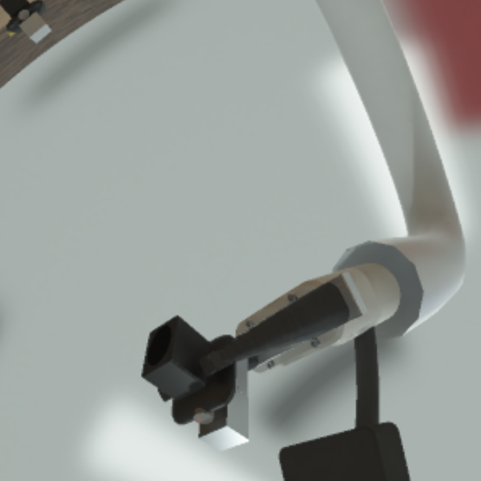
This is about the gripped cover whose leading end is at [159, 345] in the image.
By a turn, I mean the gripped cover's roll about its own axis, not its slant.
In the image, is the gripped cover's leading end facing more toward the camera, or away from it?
Toward
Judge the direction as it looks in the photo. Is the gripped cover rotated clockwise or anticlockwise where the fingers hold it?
Anticlockwise
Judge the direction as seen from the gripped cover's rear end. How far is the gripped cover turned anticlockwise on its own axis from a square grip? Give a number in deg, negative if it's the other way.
-15
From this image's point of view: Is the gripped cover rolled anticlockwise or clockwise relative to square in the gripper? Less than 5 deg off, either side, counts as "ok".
Anticlockwise
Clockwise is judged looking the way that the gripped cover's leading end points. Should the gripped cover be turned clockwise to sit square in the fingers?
No
